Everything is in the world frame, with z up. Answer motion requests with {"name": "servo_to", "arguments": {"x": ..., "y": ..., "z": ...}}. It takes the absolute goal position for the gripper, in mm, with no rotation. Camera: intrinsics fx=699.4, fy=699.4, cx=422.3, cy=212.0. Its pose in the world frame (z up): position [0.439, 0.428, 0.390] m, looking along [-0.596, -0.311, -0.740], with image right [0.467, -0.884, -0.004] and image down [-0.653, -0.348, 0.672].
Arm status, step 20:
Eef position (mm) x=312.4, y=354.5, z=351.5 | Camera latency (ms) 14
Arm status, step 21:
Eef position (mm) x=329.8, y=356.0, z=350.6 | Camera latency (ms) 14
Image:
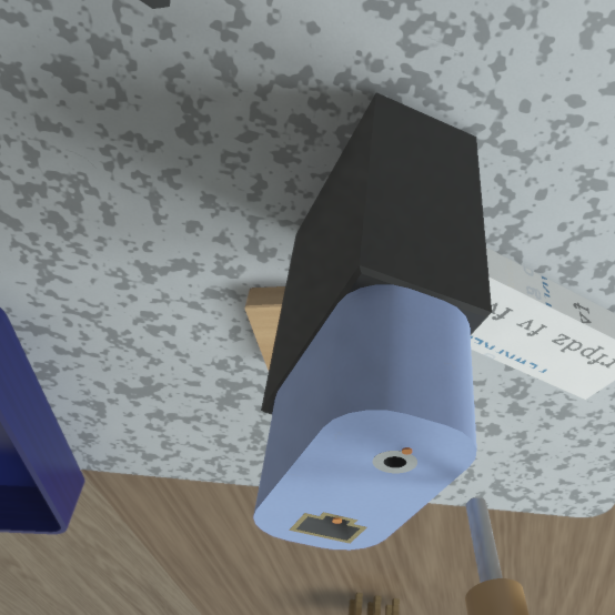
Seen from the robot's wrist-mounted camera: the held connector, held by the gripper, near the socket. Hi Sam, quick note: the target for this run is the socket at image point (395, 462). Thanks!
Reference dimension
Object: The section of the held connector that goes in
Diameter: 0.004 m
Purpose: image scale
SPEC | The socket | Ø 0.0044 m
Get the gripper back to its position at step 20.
{"name": "servo_to", "arguments": {"x": 312.4, "y": 354.5, "z": 351.5}}
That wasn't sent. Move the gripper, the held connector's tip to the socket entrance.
{"name": "servo_to", "arguments": {"x": 329.4, "y": 373.2, "z": 346.7}}
